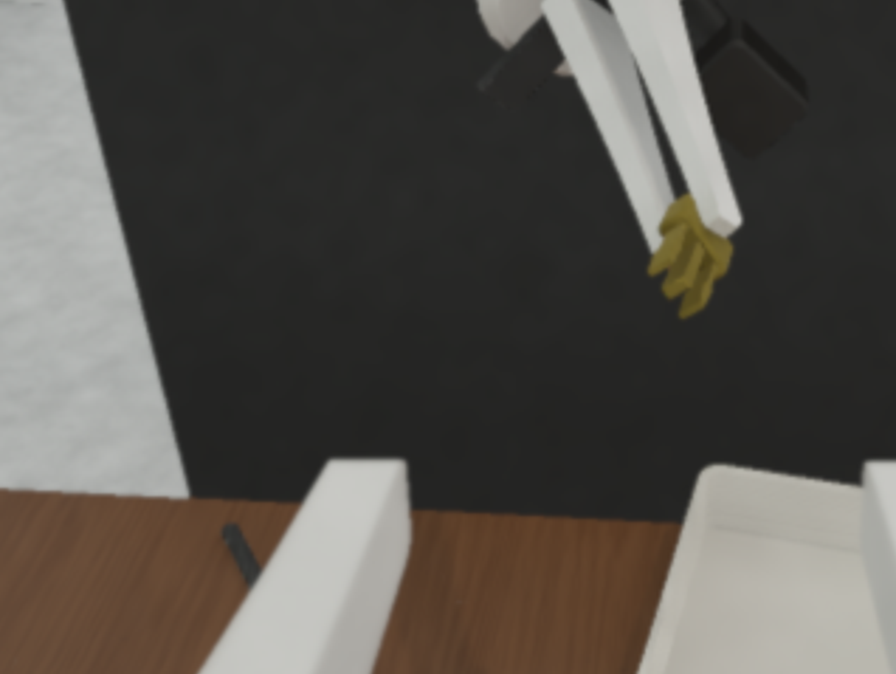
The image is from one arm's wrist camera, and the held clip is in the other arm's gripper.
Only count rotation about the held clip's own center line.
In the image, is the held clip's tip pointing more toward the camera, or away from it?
Toward
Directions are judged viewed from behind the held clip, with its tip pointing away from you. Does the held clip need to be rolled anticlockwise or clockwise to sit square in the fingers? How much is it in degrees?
Clockwise, 10.3°
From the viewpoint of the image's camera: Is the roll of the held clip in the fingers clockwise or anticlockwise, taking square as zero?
Clockwise
